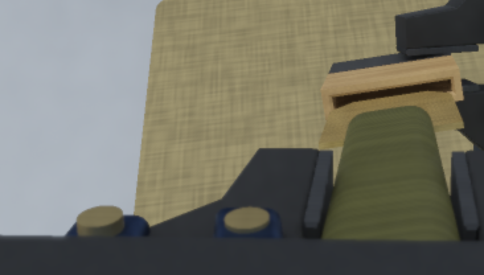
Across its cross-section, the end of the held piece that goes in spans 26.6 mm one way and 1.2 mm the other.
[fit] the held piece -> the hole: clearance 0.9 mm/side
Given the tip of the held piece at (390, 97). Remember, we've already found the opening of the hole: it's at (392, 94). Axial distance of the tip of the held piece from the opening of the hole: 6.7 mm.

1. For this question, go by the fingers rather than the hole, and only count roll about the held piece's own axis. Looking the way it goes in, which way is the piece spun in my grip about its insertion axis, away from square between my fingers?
Counterclockwise

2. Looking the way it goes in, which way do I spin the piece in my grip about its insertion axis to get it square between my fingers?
Clockwise

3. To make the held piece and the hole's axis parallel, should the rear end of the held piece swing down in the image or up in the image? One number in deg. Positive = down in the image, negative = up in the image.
+0.1

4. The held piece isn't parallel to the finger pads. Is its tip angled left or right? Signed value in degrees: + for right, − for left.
-0.3

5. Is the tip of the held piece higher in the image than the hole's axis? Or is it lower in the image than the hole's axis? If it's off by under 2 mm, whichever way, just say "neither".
neither

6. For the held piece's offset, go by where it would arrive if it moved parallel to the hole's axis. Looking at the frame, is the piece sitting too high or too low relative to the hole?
Too high

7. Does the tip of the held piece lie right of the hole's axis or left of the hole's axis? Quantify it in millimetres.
Left, 0.3 mm
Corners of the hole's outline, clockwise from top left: (331, 97), (450, 79), (452, 91), (333, 110)
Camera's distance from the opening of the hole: 18.5 cm
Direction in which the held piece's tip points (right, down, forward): [0.00, -0.12, 0.99]
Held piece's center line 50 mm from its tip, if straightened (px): (391, 157)
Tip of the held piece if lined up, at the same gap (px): (392, 100)
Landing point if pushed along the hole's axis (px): (390, 92)
